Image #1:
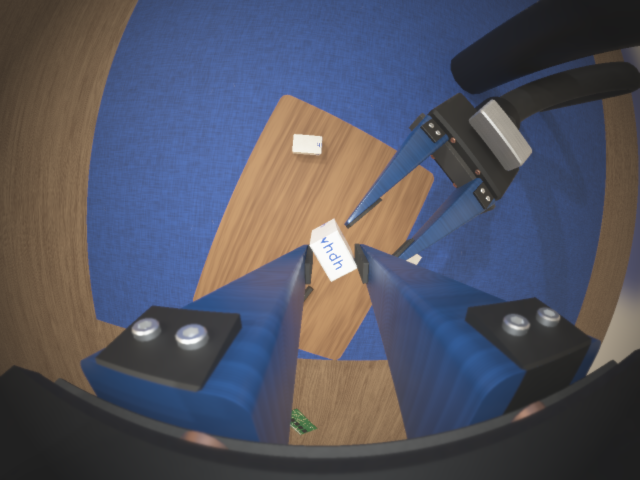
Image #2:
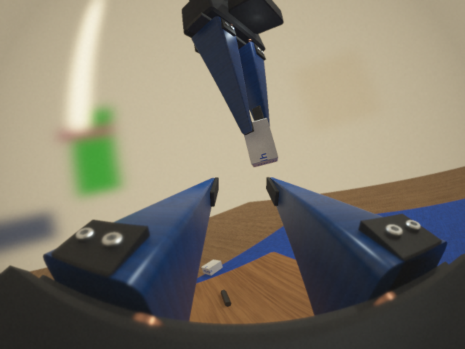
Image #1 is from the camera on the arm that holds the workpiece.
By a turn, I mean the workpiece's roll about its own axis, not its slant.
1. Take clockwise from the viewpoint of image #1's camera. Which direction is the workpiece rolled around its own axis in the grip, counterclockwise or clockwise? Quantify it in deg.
counterclockwise, 29°

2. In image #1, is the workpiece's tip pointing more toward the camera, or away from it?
away

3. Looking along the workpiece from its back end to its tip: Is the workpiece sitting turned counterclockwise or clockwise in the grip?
counterclockwise
